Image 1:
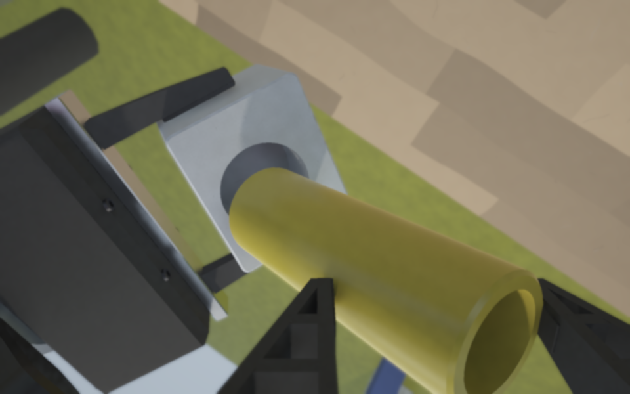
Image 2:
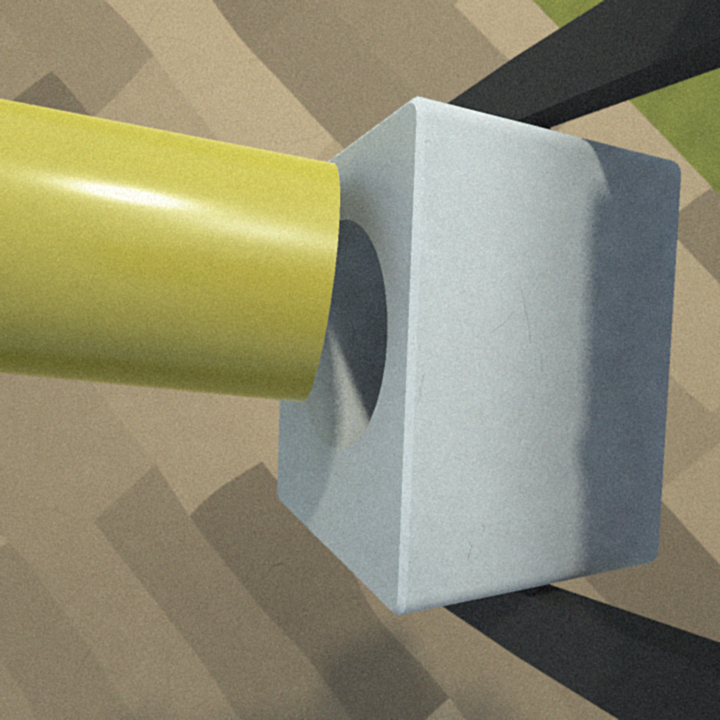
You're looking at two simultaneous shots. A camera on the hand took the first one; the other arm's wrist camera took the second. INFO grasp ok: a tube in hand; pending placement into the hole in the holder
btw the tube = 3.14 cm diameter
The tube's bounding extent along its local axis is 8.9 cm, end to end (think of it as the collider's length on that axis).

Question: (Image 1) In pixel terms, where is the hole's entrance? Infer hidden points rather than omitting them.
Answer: (266, 188)
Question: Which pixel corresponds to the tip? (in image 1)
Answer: (270, 211)
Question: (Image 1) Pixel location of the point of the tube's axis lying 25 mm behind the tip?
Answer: (312, 235)
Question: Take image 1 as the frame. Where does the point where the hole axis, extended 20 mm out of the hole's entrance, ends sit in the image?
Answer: (284, 207)
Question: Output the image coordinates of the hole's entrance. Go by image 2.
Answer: (334, 335)
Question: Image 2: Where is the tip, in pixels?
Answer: (315, 285)
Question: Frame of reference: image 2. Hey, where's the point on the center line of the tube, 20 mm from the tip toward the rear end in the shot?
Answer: (158, 263)
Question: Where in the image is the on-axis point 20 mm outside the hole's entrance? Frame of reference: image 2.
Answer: (189, 330)
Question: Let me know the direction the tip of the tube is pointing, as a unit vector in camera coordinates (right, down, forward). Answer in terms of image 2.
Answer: [0.97, 0.11, 0.22]
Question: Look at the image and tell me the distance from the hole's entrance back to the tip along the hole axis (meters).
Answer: 0.004 m
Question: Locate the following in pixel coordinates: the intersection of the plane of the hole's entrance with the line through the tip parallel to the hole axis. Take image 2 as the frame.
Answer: (344, 288)
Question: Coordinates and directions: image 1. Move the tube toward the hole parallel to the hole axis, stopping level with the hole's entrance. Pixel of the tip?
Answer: (266, 207)
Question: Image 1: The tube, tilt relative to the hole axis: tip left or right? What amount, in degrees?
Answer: left, 14°
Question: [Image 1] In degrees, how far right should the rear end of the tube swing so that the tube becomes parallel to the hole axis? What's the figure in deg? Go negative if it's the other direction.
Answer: -14
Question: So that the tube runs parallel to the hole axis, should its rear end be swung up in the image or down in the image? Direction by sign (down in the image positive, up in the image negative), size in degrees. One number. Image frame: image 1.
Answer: +1
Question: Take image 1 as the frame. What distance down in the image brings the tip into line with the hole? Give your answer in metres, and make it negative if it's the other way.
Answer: -0.007
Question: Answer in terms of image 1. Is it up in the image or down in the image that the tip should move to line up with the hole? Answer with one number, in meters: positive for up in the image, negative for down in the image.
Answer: +0.007
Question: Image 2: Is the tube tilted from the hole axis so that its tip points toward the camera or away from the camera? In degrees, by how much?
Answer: toward, 13°
